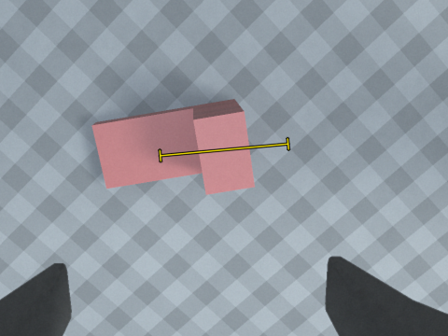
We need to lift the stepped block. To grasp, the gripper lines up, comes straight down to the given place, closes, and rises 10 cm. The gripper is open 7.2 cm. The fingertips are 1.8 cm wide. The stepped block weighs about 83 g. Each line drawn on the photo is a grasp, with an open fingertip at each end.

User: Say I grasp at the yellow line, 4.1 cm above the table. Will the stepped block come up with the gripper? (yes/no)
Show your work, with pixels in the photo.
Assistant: Open fingertips: (160, 155) and (288, 143)
Way in: clear.
The fingers overlap it by 1.5 cm from their tips.
Width at the pads: 2.7 cm
Once gripped, the pads press on it head-on.
Weight: about 83 g
Center of mass: (195, 144), 1.5 cm horizontally from the middle of where it's gripped
The pads can hold that.
Answer: yes
